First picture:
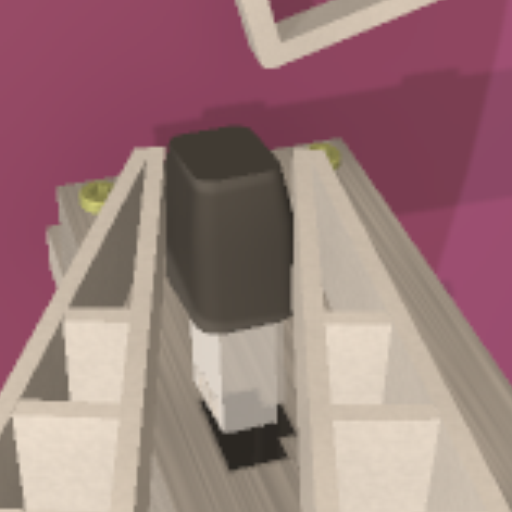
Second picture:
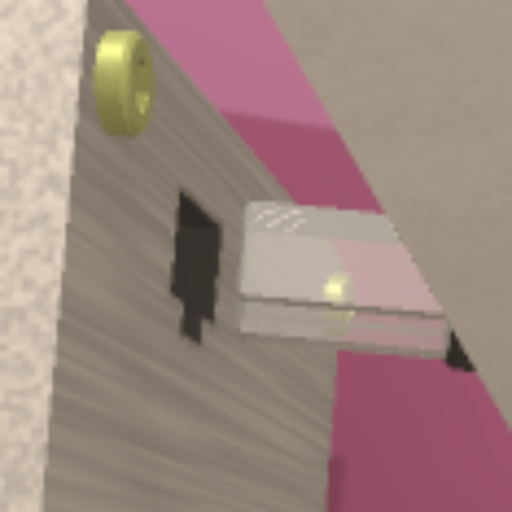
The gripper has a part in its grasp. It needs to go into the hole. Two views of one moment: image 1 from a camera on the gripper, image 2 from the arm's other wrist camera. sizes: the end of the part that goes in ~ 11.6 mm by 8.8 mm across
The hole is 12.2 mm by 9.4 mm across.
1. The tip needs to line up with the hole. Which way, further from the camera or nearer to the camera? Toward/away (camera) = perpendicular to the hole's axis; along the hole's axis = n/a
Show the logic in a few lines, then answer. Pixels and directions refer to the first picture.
The first picture: tip at (235, 402), hole at (243, 429)
The second picture: tip at (245, 260), hole at (197, 259)
Let g be the gap along the axis, d the offset away from the first picture's camera, and s the offset to the right in the first picture
s ≈ -1.0 mm
In the first picture it looks 3.2 mm out along the axis: 0.69 g + 0.73 d = 3.2
In the second picture it looks 3.4 mm out along the axis: 0.97 g + 0.22 d - 0.13 s = 3.4
Solving: g = 3.0 mm, d = 1.5 mm
Answer: nearer
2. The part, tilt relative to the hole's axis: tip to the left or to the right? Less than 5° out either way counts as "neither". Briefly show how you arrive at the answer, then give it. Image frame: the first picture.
Tip at (235, 402)
30 mm back along its center line: (224, 179)
If it were straight, that would be at (238, 204)
The difference has a component of 14.2 px to the left
At about 9.26 px/mm, that's 14.2 / 9.26 = 1.5 mm
Its rear end leans asin(1.5 / 30) = 3° that way, so its tip points to the right
Answer: neither
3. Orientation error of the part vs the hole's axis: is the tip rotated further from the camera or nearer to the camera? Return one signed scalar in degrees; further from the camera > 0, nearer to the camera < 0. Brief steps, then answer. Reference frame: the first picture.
Tip at (235, 402)
30 mm back along its center line: (224, 179)
If it were straight, that would be at (238, 204)
The difference has a component of 27.5 px further from the camera
At about 5.47 px/mm, that's 27.5 / 5.47 = 5.0 mm
Its rear end leans asin(5.0 / 30) = 10° that way, so its tip points nearer to the camera
Answer: -10
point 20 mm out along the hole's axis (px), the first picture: (245, 305)
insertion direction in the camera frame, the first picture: [-0.01, 0.88, 0.48]
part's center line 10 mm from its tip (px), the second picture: (384, 274)
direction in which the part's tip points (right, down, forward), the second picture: [-0.98, -0.08, -0.16]
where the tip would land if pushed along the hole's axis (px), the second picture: (204, 258)
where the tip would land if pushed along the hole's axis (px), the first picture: (234, 419)
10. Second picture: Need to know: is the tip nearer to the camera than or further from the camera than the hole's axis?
further
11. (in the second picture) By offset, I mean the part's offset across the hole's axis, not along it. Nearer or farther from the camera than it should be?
farther
